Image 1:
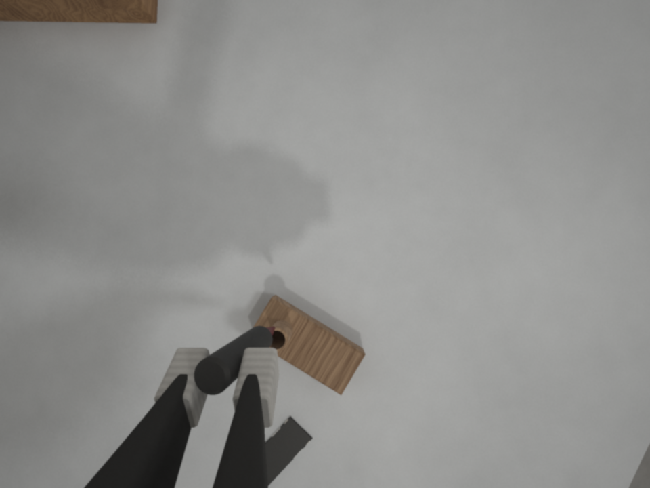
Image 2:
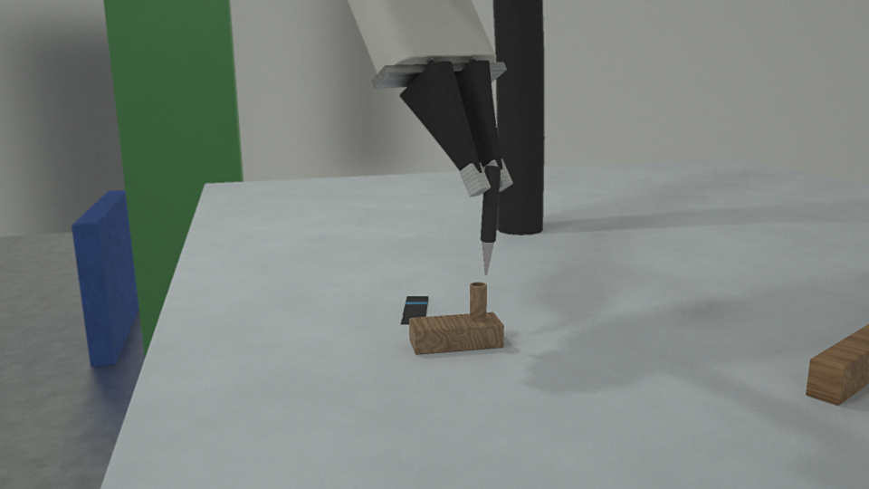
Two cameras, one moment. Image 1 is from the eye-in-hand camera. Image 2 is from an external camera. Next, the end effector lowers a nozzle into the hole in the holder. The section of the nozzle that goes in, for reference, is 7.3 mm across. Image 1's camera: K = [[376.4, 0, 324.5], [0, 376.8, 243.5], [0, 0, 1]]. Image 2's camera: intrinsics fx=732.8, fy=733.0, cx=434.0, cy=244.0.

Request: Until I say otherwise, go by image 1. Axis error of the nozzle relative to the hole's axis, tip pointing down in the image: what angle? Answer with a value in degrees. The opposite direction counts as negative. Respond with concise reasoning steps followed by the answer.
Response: Tip at (273, 328)
50 mm back along its center line: (231, 361)
If it were straight, that would be at (247, 358)
The difference has a component of 2.7 px down in the image
At about 3.62 px/mm, that's 2.7 / 3.62 = 0.7 mm
Its rear end leans asin(0.7 / 50) = 1° that way, so its tip points up in the image
Final answer: -1
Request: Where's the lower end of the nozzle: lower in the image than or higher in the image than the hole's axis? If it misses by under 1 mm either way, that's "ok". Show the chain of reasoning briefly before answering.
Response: Tip at (273, 328), hole at (276, 339)
Gap along the axis ≈ 7.5 mm
Pushed straight in, it lands at (276, 325)
Its miss has a component of 14.8 px up in the image
Scale that way ≈ 2.34 px/mm
Offset = 14.8 / 2.34 = 6.3 mm
Final answer: higher
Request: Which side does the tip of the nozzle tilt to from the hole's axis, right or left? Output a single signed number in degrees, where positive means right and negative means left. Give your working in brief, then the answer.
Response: Tip at (273, 328)
50 mm back along its center line: (231, 361)
If it were straight, that would be at (247, 358)
The difference has a component of 16.6 px left
At about 3.55 px/mm, that's 16.6 / 3.55 = 4.7 mm
Its rear end leans asin(4.7 / 50) = 5° that way, so its tip points right
Final answer: 5
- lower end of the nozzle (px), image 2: (485, 274)
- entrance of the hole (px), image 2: (478, 284)
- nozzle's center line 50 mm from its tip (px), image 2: (491, 191)
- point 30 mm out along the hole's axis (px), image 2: (478, 236)
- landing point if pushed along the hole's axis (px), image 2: (485, 286)
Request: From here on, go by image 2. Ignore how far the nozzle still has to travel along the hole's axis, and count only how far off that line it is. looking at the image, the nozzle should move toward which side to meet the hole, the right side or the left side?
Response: the left side
